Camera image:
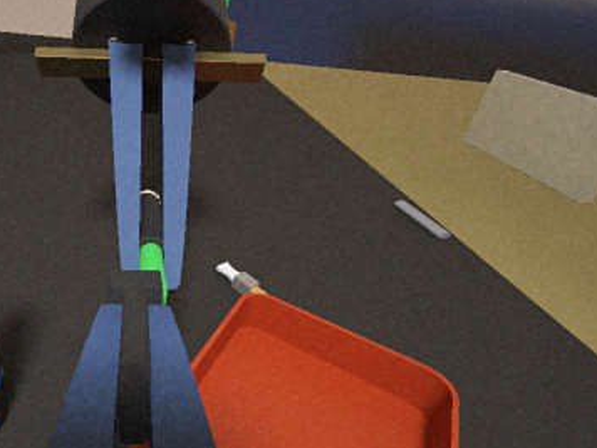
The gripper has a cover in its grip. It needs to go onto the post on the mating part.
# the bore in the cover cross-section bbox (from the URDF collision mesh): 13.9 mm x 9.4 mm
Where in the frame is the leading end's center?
[134, 300]
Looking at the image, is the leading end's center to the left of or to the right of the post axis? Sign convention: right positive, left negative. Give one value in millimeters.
-5
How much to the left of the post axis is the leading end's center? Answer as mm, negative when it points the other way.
5
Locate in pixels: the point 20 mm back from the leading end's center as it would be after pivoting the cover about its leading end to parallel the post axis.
[134, 340]
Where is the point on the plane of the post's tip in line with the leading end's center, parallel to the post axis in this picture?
[135, 278]
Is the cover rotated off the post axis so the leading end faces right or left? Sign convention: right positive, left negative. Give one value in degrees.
0
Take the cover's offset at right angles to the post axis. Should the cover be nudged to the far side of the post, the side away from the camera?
Yes
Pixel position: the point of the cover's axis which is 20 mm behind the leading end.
[134, 340]
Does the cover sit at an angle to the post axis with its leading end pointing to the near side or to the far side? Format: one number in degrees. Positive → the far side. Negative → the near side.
0
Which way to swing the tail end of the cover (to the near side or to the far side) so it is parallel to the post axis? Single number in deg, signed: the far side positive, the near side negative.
0
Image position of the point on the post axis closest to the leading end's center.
[154, 316]
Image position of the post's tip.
[152, 293]
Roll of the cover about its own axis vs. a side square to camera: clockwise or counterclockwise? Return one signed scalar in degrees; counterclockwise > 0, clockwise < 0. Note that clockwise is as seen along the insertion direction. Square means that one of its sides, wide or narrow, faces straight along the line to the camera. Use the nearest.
-1
